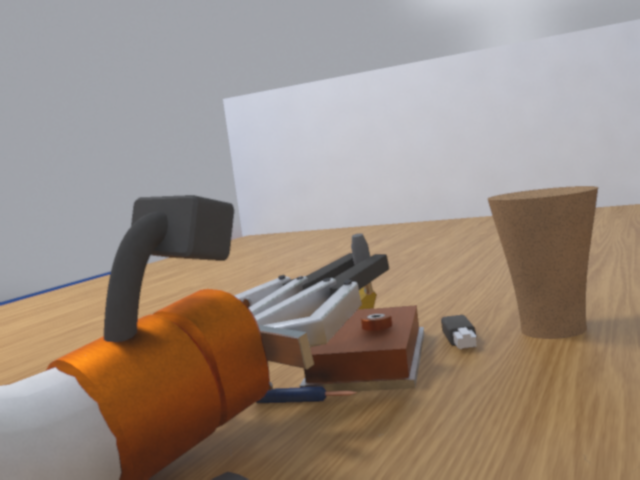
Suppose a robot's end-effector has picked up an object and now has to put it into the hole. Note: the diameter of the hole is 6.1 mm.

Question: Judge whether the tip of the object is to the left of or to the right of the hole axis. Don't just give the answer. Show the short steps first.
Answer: Tip at x=369, y=293, hole at x=375, y=316
Gap along the axis ≈ 15.2 mm
Pushed straight in, it lands at x=372, y=317
Its miss has a component of 4.0 px to the left
Scale that way ≈ 1.6 px/mm
Offset = 4.0 / 1.6 = 2.5 mm
=> left
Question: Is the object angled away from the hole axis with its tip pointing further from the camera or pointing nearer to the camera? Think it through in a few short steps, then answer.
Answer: If it were straight, the object would be seen about 78° from end-on
It's seen about 70° from end-on
Its tail end leans 78 - 70 = 8° nearer to the camera, so its tip points further from the camera
=> further
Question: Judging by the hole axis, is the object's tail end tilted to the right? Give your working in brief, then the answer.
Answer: Tip at x=369, y=293
30 mm back along its center line: x=360, y=248
If it were straight, that would be at x=363, y=246
The difference has a component of 3.6 px to the left
At about 1.63 px/mm, that's 3.6 / 1.63 = 2.2 mm
Its tail end leans asin(2.2 / 30) = 4° that way, so its tip points to the right
=> no
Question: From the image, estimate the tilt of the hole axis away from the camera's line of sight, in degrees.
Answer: 76
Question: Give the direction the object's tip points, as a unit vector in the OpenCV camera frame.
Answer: [0.21, 0.94, 0.25]
